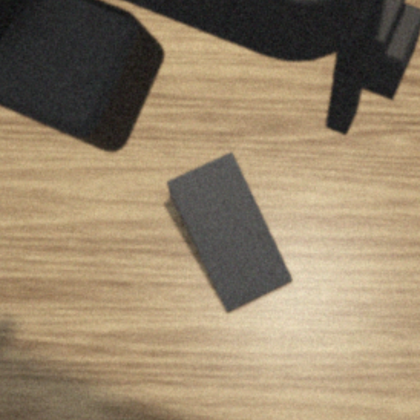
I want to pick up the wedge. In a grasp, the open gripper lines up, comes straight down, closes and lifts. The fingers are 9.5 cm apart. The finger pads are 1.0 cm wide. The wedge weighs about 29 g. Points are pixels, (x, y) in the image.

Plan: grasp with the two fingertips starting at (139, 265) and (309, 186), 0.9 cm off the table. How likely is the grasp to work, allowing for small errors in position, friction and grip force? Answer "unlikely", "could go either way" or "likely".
likely
